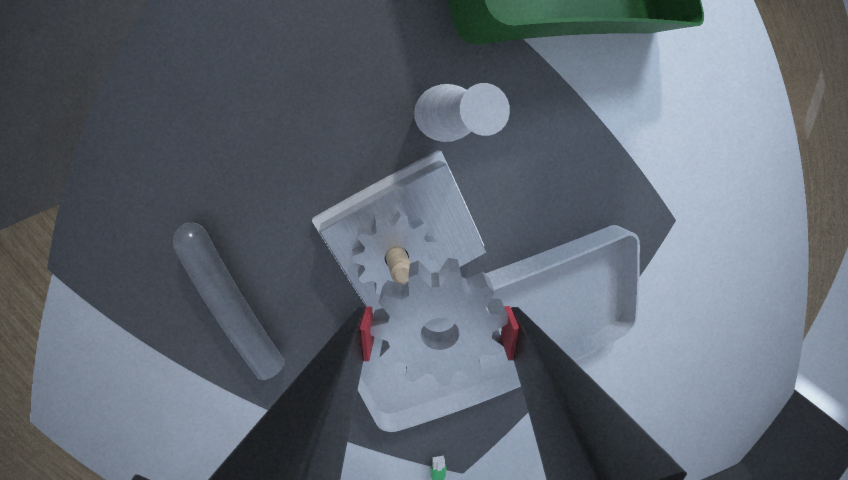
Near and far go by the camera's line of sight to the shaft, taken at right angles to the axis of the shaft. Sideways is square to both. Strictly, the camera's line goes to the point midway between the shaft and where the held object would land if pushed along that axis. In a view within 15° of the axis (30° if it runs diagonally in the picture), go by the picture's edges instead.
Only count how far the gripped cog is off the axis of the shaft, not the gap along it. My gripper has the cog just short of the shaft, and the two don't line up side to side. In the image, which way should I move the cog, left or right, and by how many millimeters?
Left, 6.8 mm
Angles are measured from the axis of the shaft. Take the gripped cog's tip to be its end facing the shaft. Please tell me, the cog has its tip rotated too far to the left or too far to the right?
Too far to the right.
